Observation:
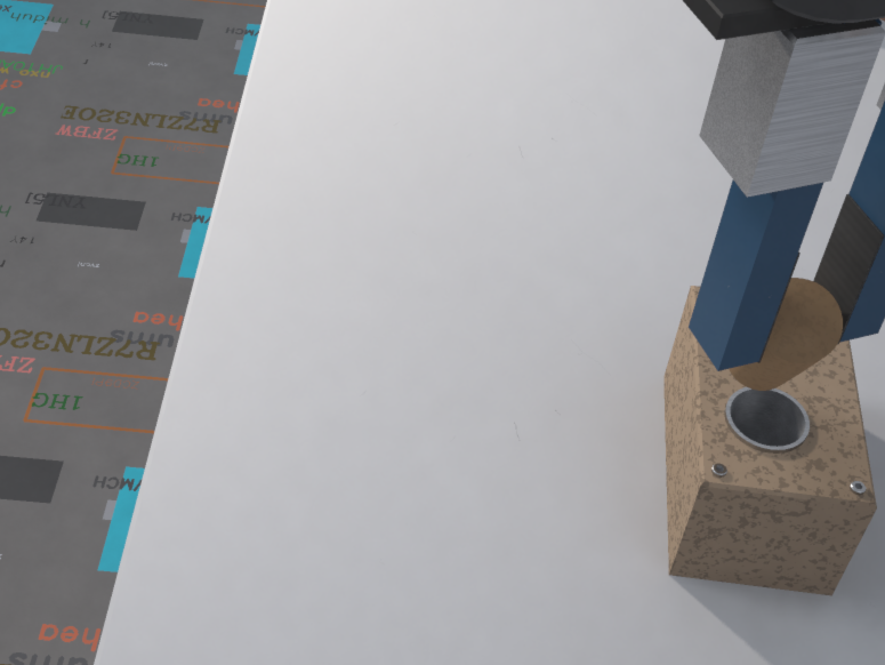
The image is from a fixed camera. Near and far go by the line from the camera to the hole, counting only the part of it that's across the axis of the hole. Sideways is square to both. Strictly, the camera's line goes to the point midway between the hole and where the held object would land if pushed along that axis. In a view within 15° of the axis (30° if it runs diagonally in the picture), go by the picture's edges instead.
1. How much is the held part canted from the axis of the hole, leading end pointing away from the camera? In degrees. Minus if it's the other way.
27
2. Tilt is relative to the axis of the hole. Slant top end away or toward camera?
away
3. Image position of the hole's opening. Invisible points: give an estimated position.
(767, 417)
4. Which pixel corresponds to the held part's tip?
(760, 356)
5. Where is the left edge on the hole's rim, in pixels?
(731, 403)
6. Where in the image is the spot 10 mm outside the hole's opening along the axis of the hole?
(776, 395)
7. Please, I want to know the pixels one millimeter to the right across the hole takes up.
3.4
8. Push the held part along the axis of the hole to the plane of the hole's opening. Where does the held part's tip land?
(740, 411)
